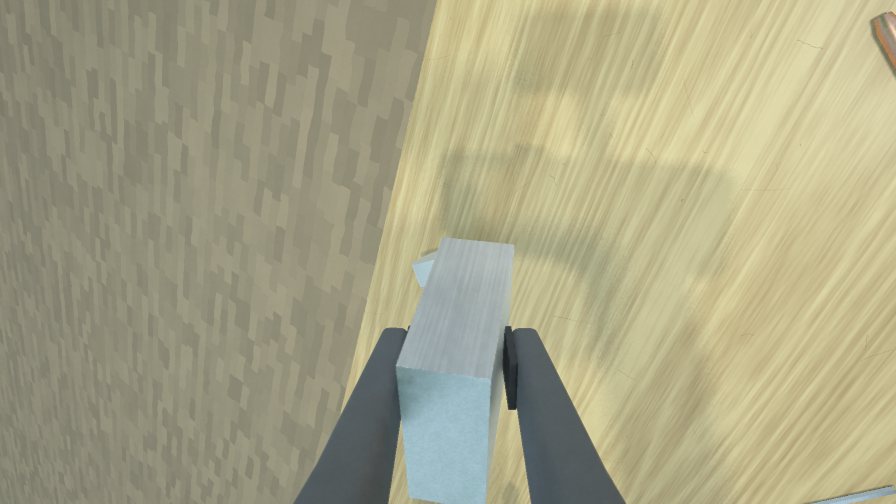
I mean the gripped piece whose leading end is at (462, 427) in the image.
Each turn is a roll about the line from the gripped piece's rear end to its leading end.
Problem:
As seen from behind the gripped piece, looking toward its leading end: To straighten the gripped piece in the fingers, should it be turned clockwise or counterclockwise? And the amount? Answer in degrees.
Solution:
counterclockwise, 10 deg
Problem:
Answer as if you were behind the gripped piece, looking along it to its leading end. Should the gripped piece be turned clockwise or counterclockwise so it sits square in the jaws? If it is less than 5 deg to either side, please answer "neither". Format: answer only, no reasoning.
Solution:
counterclockwise
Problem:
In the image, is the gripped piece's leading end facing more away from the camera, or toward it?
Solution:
away
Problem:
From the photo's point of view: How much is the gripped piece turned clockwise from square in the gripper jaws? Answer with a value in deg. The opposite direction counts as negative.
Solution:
10
